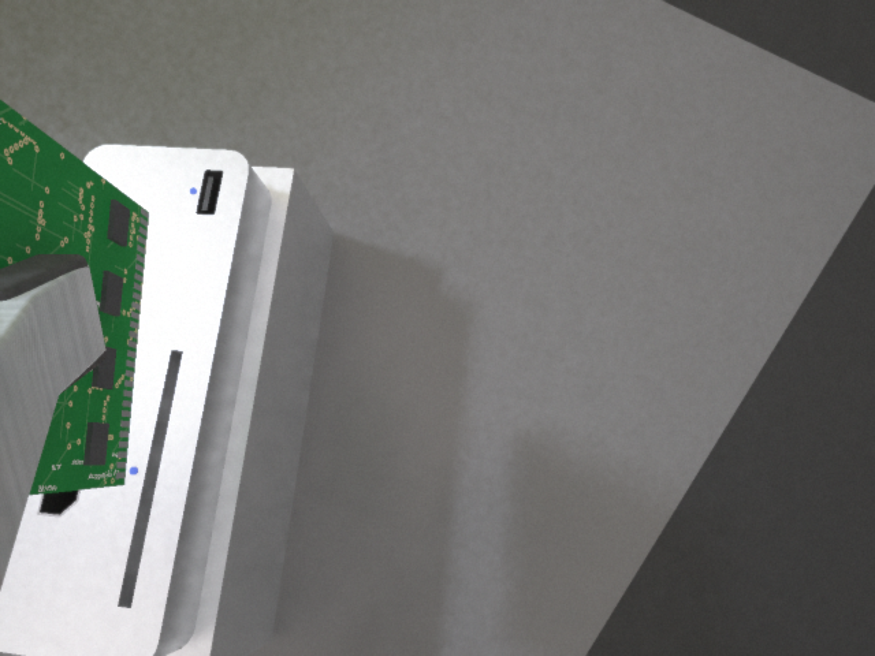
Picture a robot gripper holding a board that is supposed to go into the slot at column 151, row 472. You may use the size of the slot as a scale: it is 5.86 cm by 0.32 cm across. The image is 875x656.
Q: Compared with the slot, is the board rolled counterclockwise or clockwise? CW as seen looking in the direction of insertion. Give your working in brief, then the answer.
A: Across its leading end, its midline runs from (121, 480) to (146, 216)
Matched to the slot, that would run from (109, 480) to (157, 216)
So it's rolled about 5° counterclockwise
Answer: Counterclockwise

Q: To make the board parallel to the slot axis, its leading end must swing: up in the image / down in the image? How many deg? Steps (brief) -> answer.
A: Leading end at (134, 343)
10 mm back along its center line: (108, 335)
If it were straight, that would be at (106, 331)
The difference has a component of 3.2 px down in the image
At about 5.26 px/mm, that's 3.2 / 5.26 = 0.6 mm
Its rear end leans asin(0.6 / 10) = 3° that way, so its leading end points up in the image
Answer: 3° down

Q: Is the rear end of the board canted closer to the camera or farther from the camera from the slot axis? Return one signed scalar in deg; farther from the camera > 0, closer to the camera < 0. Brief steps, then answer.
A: If it were straight, the board would be seen about 33° from end-on
It's seen about 28° from end-on
Its rear end leans 33 - 28 = 5° closer to the camera, so its leading end points farther from the camera
Answer: -5
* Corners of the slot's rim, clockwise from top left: (170, 349), (183, 350), (131, 608), (117, 606)

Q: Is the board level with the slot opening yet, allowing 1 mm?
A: No
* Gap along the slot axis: 23.5 mm
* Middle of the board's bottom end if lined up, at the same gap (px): (90, 467)
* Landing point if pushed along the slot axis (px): (187, 366)
